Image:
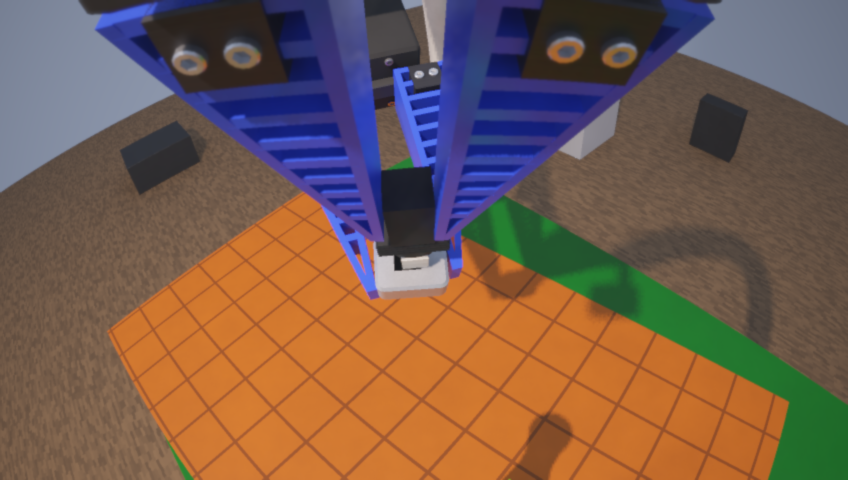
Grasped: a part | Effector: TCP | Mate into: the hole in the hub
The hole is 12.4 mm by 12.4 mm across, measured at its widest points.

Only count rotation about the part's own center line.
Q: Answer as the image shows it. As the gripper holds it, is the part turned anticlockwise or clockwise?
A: anticlockwise
